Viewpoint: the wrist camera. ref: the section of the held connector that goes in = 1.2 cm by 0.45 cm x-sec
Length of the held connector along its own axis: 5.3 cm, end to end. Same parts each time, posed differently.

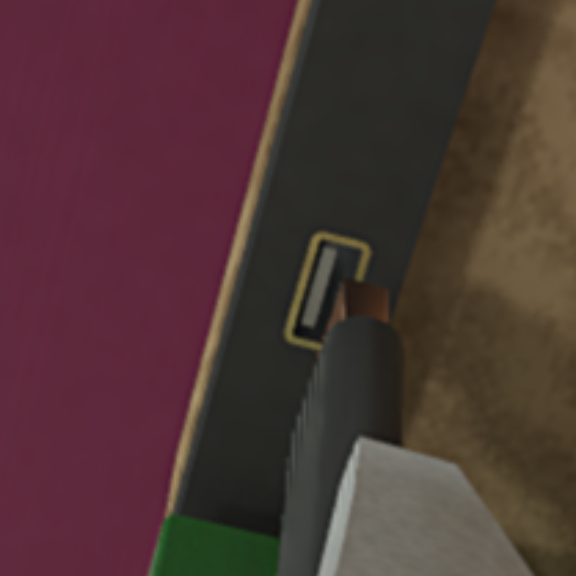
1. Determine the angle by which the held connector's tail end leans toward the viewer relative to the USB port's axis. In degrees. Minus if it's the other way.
0
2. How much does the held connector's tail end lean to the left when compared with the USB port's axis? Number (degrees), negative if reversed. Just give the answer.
0
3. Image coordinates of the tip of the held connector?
(349, 332)
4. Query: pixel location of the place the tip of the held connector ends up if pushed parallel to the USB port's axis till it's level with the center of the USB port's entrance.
(352, 270)

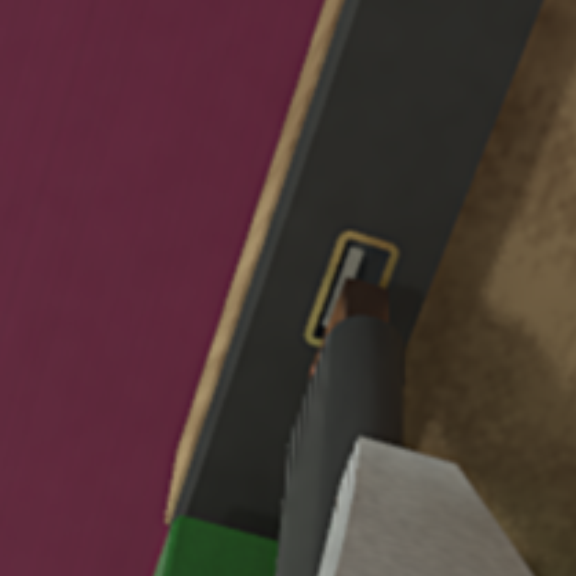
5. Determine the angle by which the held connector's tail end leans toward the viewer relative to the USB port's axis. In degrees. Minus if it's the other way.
0
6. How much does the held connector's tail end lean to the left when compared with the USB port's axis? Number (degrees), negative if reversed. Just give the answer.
0
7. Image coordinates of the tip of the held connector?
(349, 331)
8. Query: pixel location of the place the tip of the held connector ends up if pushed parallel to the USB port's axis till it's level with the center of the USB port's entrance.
(351, 294)

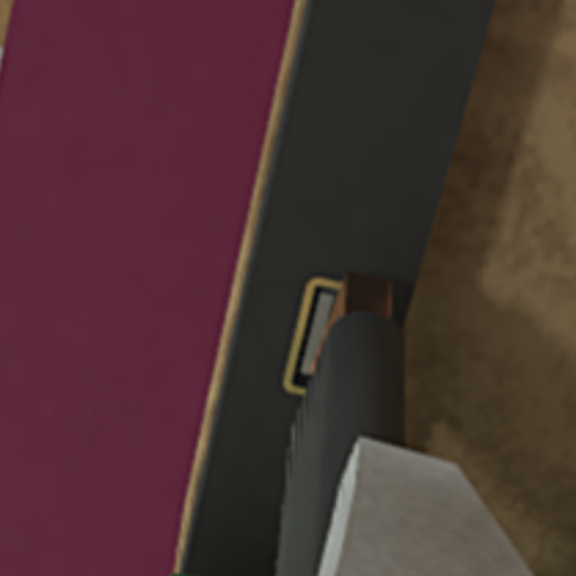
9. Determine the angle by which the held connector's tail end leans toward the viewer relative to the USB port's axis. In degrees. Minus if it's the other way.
-1
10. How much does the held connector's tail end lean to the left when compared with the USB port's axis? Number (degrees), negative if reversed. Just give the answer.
0
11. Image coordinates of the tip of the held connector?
(350, 324)
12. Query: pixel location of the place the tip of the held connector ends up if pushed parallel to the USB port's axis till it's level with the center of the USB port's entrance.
(351, 305)

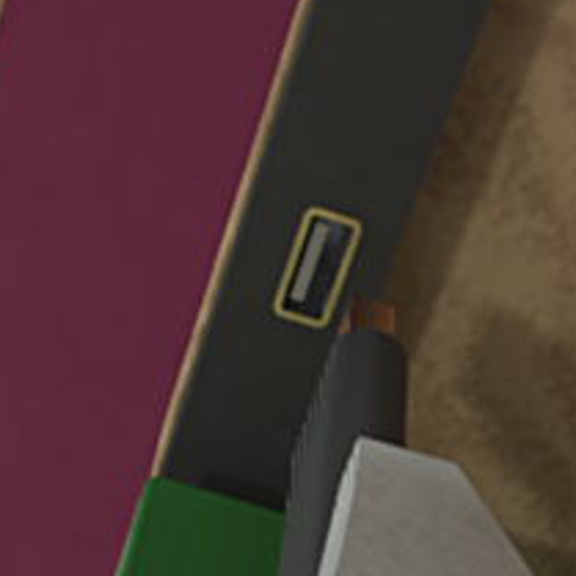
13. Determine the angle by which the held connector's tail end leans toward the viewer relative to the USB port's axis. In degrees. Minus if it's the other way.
2
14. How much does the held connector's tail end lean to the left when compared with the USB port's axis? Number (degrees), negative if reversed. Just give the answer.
0
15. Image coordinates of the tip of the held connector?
(354, 350)
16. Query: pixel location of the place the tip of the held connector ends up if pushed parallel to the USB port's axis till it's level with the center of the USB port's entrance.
(363, 263)

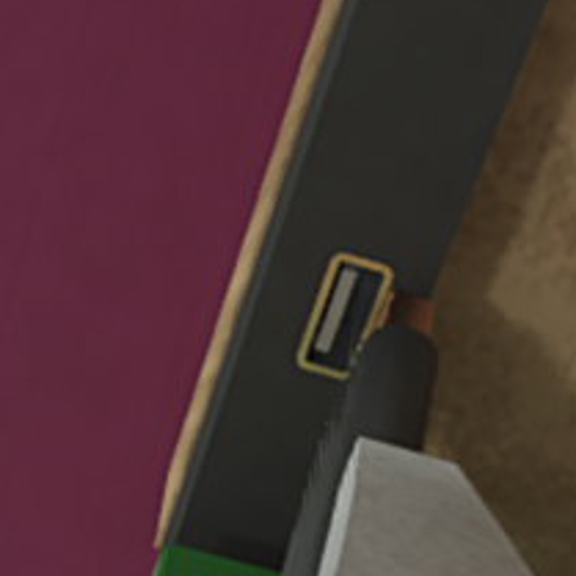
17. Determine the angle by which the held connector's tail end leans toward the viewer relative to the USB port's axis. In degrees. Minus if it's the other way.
1
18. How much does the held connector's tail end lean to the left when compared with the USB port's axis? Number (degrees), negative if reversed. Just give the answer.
6
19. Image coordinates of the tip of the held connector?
(391, 342)
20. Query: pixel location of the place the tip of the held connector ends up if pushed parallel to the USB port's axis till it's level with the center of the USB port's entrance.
(392, 333)

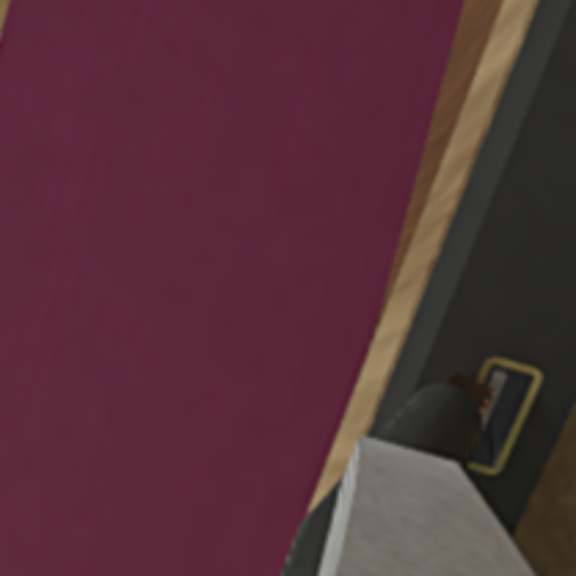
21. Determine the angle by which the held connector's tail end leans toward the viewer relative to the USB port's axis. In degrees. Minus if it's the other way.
15
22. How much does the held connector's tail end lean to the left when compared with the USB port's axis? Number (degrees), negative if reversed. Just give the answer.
14
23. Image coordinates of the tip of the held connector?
(455, 431)
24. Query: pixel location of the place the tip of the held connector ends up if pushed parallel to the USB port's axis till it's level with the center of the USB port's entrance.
(454, 403)

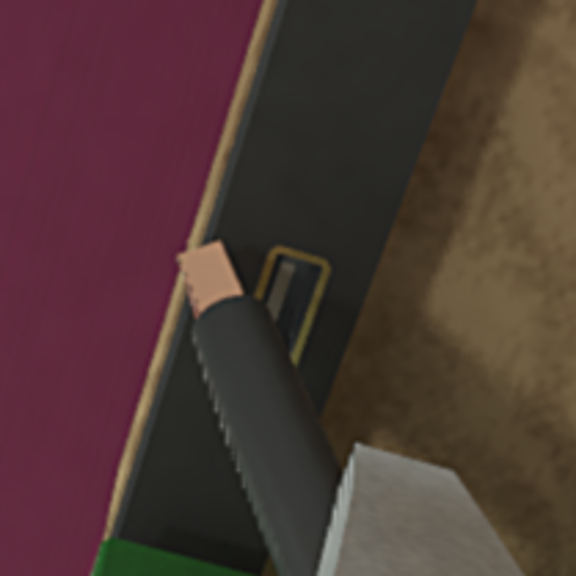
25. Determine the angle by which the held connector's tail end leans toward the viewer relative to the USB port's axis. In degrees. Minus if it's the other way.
-5
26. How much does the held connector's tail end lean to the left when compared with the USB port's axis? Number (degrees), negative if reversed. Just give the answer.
-20
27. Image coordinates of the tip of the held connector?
(212, 294)
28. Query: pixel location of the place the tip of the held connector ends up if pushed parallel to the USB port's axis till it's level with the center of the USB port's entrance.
(217, 269)

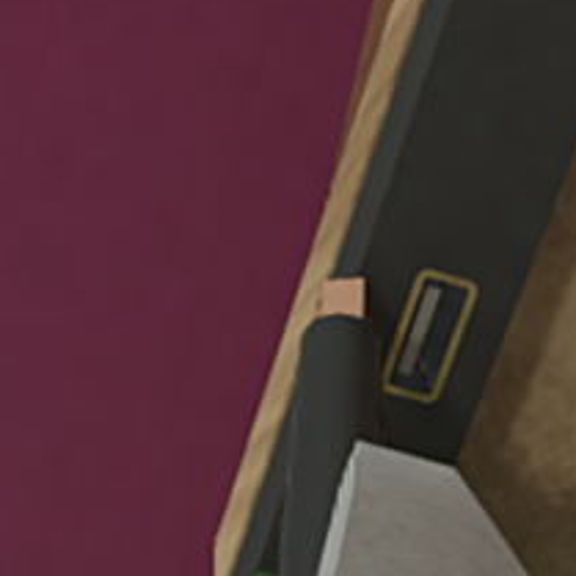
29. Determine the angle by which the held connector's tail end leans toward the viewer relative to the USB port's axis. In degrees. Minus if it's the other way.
-6
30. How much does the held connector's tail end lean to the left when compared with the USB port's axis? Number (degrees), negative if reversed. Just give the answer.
6
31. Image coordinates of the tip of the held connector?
(349, 331)
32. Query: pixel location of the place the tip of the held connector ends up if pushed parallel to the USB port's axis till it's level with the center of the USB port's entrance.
(348, 327)
